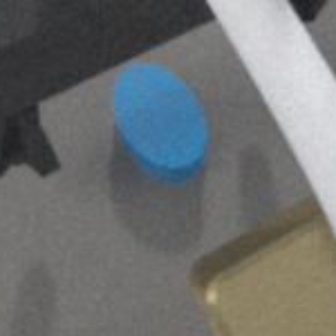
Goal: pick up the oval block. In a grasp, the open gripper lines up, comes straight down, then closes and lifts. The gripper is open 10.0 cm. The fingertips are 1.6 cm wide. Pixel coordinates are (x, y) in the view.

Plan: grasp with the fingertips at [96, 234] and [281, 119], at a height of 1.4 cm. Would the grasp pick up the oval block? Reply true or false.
false
